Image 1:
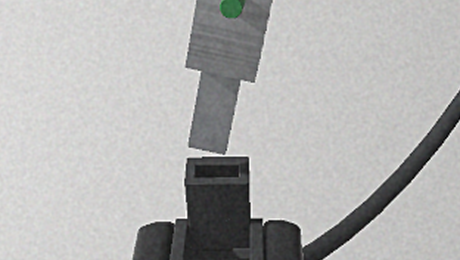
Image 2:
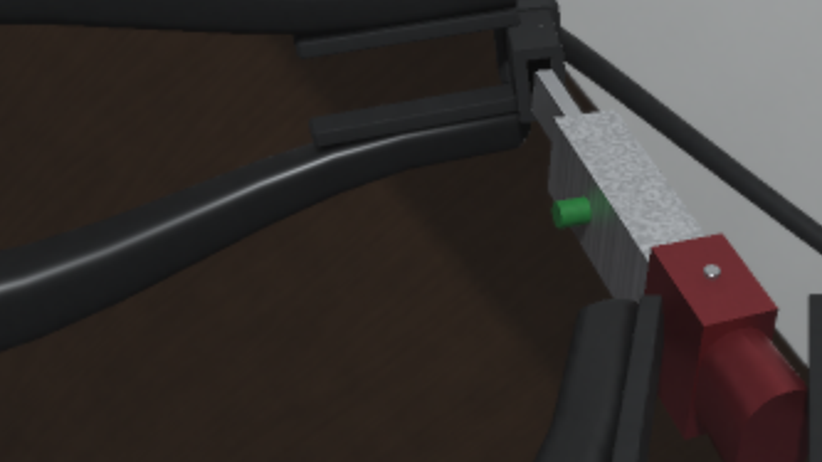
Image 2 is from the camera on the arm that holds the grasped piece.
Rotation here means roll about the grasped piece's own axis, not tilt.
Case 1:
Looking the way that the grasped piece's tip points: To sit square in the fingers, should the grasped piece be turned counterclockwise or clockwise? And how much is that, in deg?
11° counterclockwise
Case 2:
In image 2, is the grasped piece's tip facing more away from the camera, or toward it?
away
